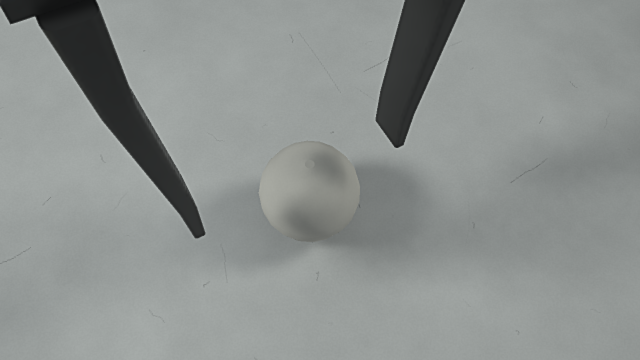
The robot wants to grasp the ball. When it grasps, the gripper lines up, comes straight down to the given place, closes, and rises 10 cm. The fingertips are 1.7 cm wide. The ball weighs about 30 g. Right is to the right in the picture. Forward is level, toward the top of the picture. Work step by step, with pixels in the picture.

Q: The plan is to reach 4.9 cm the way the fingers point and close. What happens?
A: Open fingertips: (214, 268) and (373, 193)
Their height above the table: 1.2 cm
Way in: clear.
The fingers overlap it by 3.4 cm from their tips.
Width at the pads: 4.4 cm
Once gripped, the pads press on it about 10° from head-on.
Weight: about 30 g
Center of mass: (309, 191), 1.0 cm horizontally from the middle of where it's gripped
The pads can hold that.
Answer: It's held firmly, and lifts cleanly.
